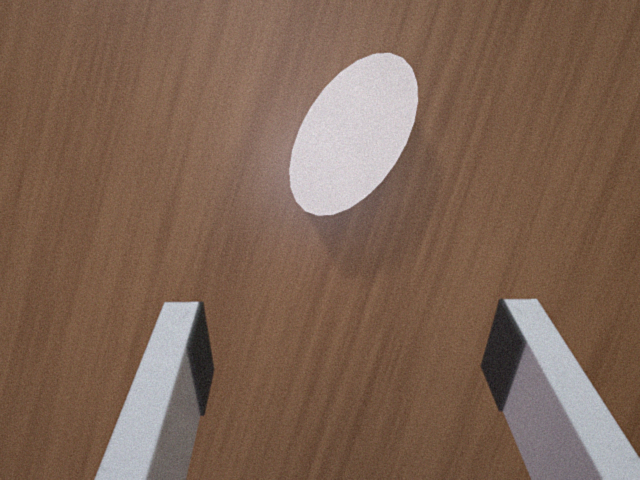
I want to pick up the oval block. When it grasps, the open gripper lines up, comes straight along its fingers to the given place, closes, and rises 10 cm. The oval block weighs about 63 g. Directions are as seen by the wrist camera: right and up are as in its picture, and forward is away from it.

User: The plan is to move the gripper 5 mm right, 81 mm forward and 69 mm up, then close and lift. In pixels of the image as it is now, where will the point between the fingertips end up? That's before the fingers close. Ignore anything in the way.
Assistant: (349, 130)

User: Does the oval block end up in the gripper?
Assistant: Yes
